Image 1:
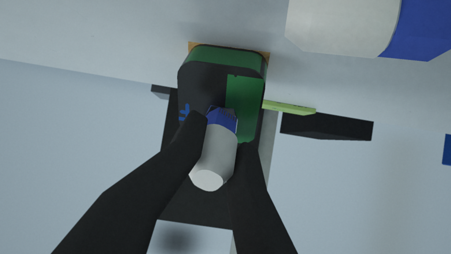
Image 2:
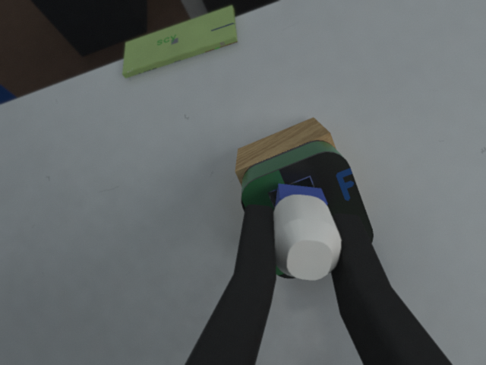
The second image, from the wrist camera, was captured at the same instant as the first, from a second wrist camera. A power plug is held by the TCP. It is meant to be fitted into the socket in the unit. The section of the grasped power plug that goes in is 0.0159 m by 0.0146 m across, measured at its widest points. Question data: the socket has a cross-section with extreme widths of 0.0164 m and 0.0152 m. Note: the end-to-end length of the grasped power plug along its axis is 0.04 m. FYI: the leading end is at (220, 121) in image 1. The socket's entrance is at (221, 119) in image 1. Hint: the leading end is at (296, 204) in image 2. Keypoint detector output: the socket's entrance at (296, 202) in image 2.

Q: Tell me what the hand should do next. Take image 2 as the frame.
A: Swing the power plug's rear end 2° right, pivoting on its leading end. Twist it 29° counterclockwise, as seen from its rear end. Then guide it straight in.
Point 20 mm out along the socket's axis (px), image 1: (214, 144)
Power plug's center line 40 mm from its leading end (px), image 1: (207, 179)
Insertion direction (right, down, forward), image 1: [0.16, -0.61, 0.77]
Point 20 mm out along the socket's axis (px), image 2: (303, 224)
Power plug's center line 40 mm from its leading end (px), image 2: (309, 259)
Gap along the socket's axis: 1.8 mm
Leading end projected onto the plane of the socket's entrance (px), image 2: (296, 202)
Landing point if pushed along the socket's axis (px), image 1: (221, 119)
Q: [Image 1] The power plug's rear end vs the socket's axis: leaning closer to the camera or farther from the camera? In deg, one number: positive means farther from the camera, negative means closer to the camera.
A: 0
